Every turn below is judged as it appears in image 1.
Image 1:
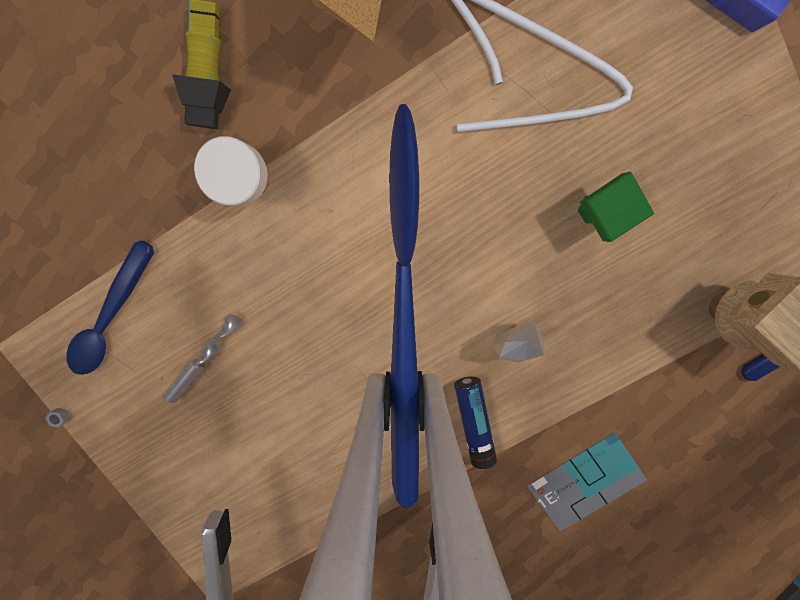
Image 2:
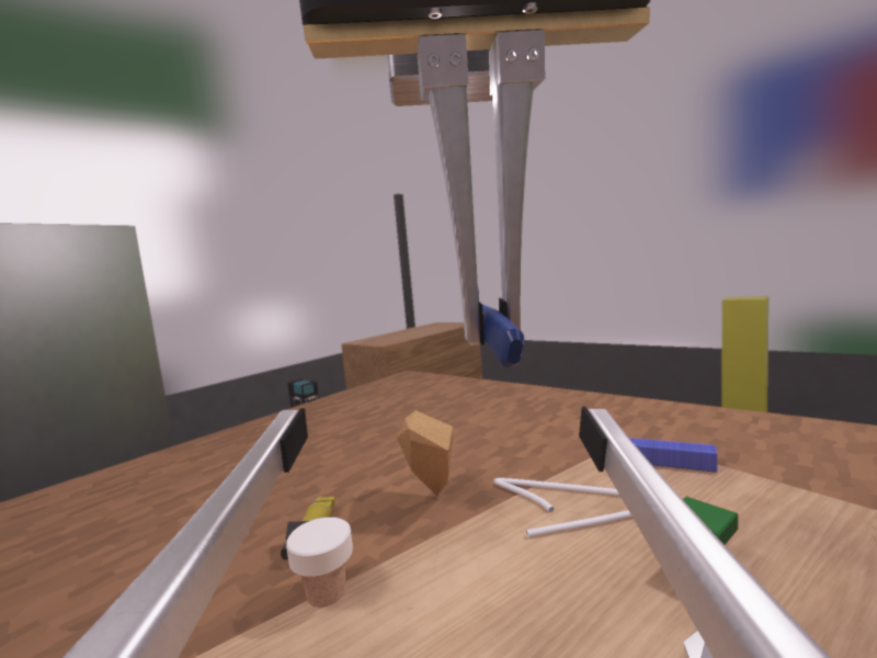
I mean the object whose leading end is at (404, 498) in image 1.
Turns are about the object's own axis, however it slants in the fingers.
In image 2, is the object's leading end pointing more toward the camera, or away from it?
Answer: toward

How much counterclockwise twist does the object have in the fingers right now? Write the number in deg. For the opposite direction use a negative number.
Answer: +12
